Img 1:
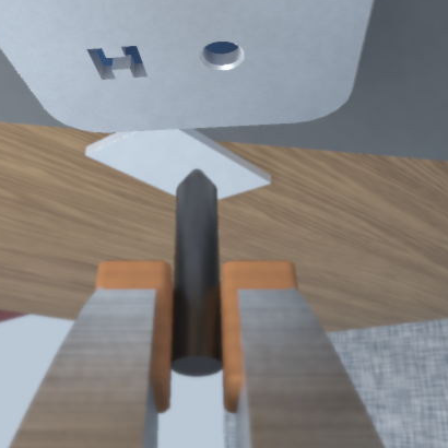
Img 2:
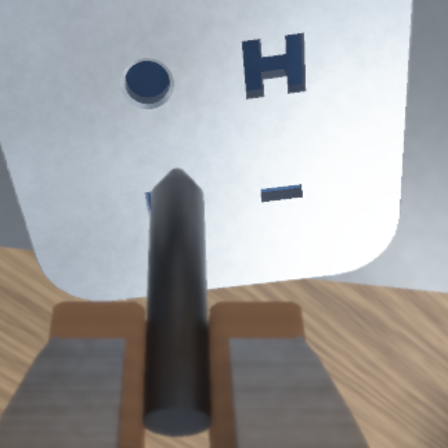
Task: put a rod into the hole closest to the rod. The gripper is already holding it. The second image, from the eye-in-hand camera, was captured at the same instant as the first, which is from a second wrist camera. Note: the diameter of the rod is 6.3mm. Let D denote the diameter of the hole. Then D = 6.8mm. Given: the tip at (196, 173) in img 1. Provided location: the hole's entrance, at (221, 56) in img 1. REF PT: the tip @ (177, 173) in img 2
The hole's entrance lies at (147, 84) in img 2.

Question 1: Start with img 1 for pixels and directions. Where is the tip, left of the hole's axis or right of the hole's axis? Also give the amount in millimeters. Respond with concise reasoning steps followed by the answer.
Tip at (196, 173), hole at (221, 56)
Gap along the axis ≈ 23.9 mm
Pushed straight in, it lands at (199, 49)
Its miss has a component of 22.5 px left
Scale that way ≈ 5.69 px/mm
Offset = 22.5 / 5.69 = 4.0 mm
Answer: 4.0 mm left
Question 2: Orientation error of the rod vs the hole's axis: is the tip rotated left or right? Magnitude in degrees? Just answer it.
1° left
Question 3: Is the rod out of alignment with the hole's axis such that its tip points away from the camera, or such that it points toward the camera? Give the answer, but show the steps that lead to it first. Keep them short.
If it were straight, the rod would be seen about 64° from end-on
It's seen about 48° from end-on
Its tail end leans 64 - 48 = 16° toward the camera, so its tip points away from the camera
Answer: Away
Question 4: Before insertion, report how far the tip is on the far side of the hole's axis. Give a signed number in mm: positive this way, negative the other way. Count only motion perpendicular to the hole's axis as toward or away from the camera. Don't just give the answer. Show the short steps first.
Img 1: tip at (196, 173), hole at (221, 56)
Img 2: tip at (177, 173), hole at (147, 84)
Let g be the gap along the axis, d the offset away from img 1's camera, and s the offset to the right in img 1
s ≈ -4.0 mm
In img 1 it looks 17.6 mm out along the axis: 0.79 g + 0.61 d + 0.02 s = 17.6
In img 2 it looks 10.3 mm out along the axis: 0.37 g - 0.93 d + 0.08 s = 10.3
Solving: g = 23.9 mm, d = -1.9 mm
Answer: -1.9
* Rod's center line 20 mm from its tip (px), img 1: (196, 284)
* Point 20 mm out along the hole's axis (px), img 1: (221, 156)
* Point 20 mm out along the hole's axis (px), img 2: (144, 145)
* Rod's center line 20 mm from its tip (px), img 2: (177, 316)
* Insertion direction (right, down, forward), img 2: [-0.02, -0.56, 0.83]
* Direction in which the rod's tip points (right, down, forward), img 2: [0.00, -0.77, 0.63]
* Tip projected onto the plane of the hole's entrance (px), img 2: (174, 95)
